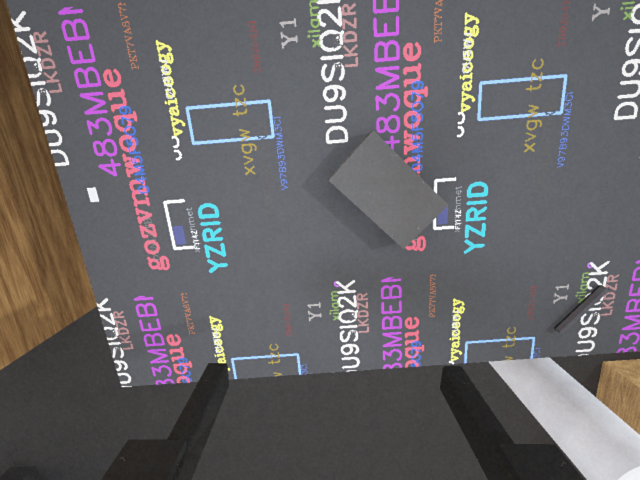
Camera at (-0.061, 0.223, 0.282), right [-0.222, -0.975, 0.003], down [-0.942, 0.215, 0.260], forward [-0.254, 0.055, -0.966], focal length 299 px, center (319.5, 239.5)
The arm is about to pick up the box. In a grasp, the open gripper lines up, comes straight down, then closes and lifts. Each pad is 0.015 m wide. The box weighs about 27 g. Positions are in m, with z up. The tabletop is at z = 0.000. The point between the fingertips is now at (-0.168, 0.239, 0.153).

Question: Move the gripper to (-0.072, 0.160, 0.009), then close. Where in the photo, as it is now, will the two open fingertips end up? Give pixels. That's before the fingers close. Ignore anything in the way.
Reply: (329, 153) and (453, 156)

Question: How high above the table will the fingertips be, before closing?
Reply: 0.009 m

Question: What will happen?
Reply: It slips out as the fingers close.

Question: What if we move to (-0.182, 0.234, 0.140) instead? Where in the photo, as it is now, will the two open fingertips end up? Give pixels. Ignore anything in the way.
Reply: (251, 378) and (444, 381)

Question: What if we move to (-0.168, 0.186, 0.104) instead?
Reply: (328, 308) and (493, 310)

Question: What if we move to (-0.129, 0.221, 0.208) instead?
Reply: (194, 386) and (562, 390)

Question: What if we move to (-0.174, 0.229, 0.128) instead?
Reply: (260, 352) and (444, 354)

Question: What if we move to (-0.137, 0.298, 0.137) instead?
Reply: (116, 329) and (316, 332)

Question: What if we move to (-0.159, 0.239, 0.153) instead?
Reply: (223, 361) and (439, 364)

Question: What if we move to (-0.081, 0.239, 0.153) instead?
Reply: (168, 209) and (417, 214)

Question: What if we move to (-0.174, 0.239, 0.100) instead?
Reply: (253, 329) and (412, 332)
